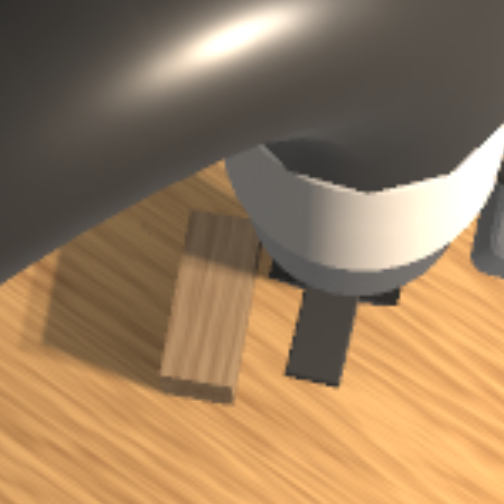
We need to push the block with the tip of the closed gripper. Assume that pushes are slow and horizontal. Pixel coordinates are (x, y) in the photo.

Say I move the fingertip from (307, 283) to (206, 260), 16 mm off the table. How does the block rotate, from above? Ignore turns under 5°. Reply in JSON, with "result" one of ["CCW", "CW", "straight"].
{"result": "CCW"}
